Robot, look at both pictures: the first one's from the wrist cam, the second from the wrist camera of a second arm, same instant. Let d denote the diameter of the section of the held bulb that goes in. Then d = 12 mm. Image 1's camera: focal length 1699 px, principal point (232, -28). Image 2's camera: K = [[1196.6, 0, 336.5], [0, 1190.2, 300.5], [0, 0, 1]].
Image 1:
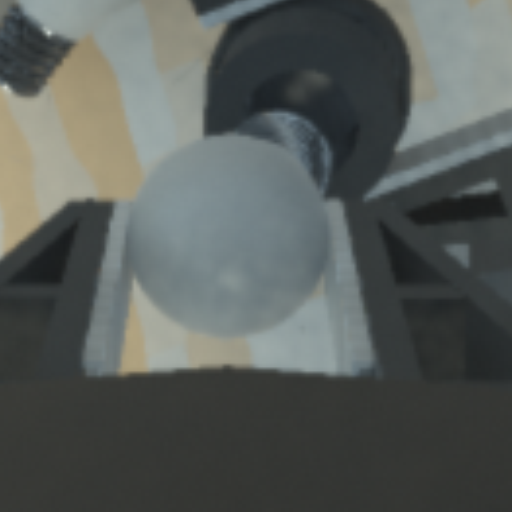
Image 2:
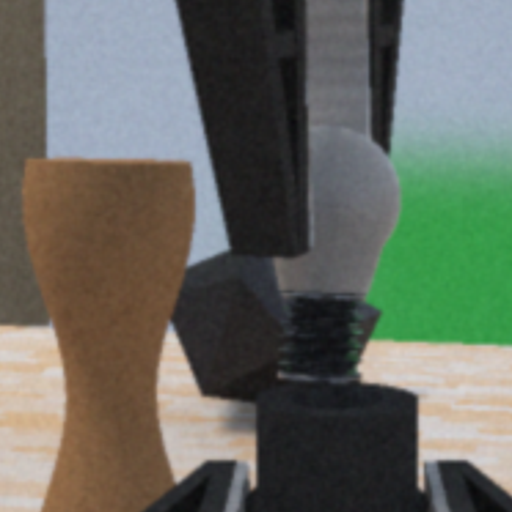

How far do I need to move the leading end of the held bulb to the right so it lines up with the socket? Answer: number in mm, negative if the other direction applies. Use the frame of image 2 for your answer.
2

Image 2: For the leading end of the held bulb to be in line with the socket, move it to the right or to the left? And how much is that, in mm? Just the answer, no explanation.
2 mm right

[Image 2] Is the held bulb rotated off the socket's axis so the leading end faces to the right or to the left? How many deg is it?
3° left

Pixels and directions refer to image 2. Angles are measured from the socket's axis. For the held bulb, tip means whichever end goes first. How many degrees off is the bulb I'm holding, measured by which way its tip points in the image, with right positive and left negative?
-3°

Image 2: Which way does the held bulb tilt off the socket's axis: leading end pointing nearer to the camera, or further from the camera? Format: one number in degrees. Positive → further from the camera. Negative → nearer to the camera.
-7

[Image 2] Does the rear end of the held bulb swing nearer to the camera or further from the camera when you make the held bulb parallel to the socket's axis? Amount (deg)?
7° nearer

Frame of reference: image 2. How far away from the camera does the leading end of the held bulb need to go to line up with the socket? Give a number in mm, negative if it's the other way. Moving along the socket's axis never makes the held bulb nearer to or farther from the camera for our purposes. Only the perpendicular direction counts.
-3

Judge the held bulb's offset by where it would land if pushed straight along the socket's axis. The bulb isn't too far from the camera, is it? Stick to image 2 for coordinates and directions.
Yes, it is.
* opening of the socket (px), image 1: (299, 126)
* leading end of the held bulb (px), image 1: (280, 159)
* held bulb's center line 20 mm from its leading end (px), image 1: (239, 219)
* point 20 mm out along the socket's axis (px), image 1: (286, 182)
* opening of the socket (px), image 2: (337, 397)
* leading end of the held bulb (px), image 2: (320, 379)
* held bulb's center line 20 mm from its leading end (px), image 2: (326, 233)
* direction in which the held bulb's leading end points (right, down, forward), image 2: [-0.05, 1.00, 0.02]
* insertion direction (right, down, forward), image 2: [0.00, 0.99, 0.14]
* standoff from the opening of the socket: 2 mm
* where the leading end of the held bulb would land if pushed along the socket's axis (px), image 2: (320, 392)
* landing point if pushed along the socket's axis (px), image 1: (281, 155)

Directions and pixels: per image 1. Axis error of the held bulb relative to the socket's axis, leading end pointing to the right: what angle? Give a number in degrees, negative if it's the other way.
7

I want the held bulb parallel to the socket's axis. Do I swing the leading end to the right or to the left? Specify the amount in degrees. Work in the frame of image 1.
7° left
